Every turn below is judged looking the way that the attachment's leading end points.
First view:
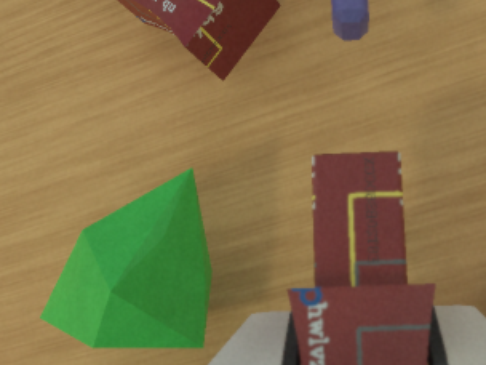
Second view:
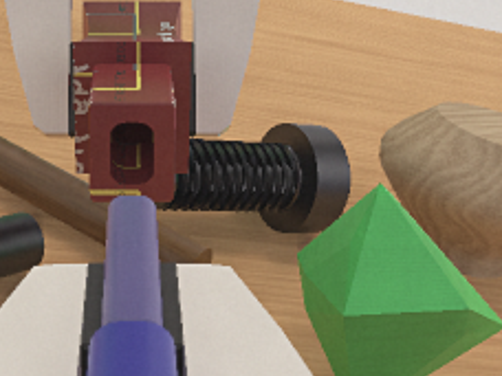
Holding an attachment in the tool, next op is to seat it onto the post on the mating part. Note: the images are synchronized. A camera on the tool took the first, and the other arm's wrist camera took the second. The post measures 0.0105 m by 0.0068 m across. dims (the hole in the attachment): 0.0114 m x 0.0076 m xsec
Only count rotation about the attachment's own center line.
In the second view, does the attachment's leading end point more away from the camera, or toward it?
toward
